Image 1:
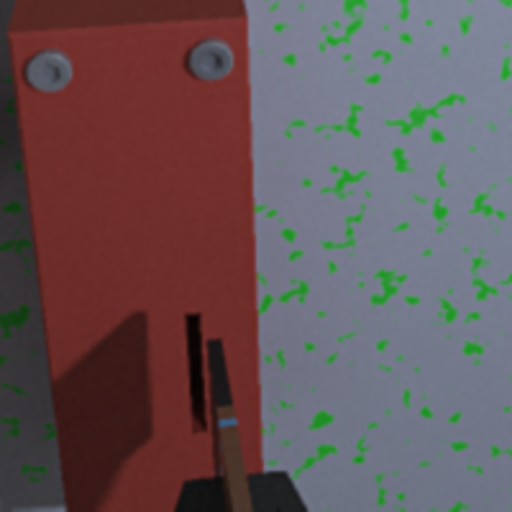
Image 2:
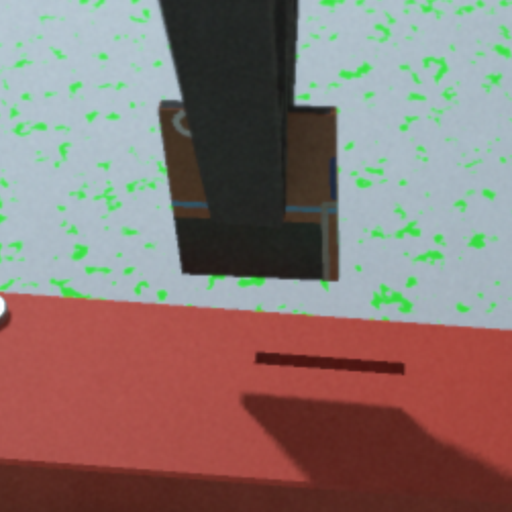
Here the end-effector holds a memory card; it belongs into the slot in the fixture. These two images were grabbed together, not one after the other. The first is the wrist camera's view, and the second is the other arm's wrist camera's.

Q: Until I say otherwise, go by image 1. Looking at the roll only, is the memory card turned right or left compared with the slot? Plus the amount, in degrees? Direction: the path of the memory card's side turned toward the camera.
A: 0.0°
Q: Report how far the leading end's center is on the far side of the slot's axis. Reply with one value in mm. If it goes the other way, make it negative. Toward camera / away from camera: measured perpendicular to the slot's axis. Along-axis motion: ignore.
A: -11.1
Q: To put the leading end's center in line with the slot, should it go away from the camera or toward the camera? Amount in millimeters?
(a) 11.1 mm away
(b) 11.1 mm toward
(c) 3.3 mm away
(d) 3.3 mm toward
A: a
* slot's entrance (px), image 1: [196, 374]
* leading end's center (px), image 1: [217, 408]
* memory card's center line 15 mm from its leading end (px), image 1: [232, 499]
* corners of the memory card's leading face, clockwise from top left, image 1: [206, 339], [221, 337], [228, 474], [214, 477]
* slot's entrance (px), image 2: [329, 363]
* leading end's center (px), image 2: [260, 274]
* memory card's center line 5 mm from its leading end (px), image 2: [259, 250]
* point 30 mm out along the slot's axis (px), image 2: [333, 238]
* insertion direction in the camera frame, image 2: [-0.03, 0.63, 0.78]
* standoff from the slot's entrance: 17.7 mm
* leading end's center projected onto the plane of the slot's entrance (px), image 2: [263, 344]
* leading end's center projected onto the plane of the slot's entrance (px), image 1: [210, 317]
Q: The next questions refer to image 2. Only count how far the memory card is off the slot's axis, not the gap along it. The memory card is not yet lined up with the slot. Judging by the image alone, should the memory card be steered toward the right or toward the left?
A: Toward the right
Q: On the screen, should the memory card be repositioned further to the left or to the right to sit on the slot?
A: It should be repositioned further to the right.
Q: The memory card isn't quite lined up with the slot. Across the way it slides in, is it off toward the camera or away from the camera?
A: away
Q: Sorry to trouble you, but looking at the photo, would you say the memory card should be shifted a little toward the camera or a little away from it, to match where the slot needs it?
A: toward
